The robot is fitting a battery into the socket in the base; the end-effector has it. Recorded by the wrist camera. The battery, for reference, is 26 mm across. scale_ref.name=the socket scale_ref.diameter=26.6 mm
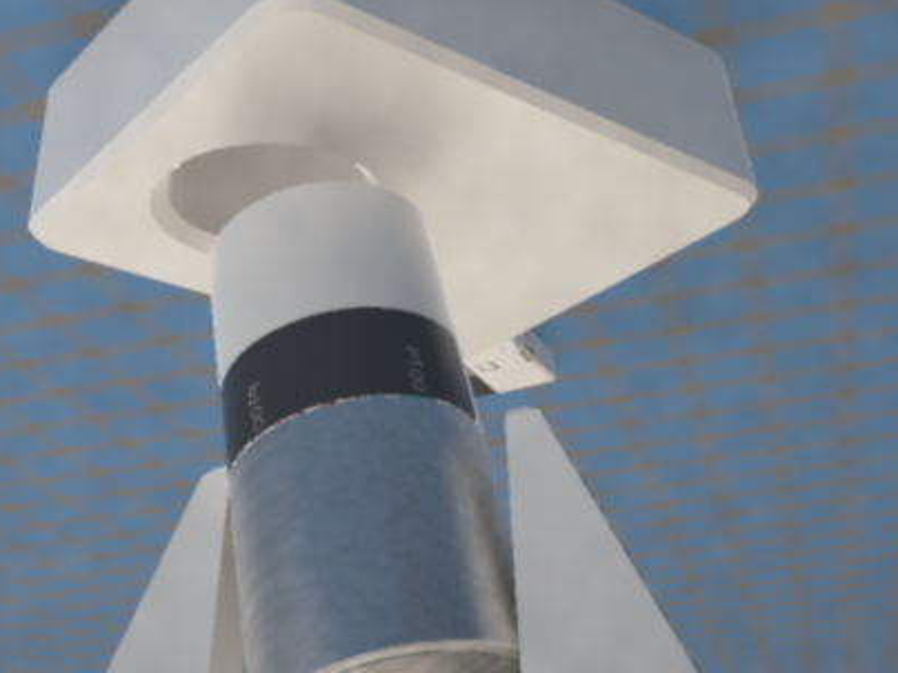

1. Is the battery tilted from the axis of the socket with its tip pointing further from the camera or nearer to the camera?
Further
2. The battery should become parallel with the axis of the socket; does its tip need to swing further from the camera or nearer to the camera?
Nearer
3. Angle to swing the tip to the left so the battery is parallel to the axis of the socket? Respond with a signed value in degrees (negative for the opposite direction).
-7
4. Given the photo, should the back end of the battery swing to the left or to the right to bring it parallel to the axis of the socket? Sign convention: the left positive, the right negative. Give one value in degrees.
7
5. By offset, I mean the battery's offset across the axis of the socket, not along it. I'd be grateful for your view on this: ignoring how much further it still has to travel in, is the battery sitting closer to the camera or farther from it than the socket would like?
closer
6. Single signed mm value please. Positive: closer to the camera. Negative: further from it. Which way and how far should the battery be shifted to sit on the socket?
-10.9
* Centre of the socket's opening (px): [268, 207]
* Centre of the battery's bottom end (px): [320, 253]
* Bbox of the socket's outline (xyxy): [166, 152, 371, 255]
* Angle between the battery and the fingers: 11°
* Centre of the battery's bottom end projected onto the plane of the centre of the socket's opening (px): [318, 162]
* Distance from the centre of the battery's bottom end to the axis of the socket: 12.6 mm
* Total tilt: 13°
